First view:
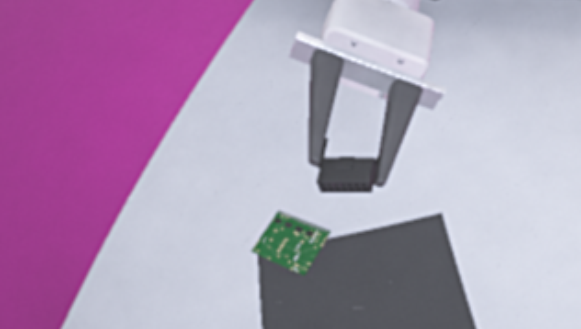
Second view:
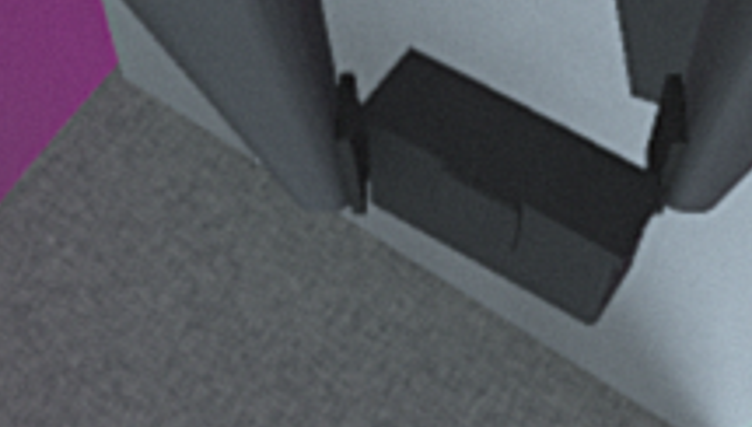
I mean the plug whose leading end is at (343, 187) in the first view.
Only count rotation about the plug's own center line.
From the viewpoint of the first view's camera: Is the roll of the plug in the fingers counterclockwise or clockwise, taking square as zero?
counterclockwise
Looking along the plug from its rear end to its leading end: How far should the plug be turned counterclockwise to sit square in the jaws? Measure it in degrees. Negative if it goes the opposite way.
31
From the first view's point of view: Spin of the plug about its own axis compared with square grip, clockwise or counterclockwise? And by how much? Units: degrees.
counterclockwise, 31°
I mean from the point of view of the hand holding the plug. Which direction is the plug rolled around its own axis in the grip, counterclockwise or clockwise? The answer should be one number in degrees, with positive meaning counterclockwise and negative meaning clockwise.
-31
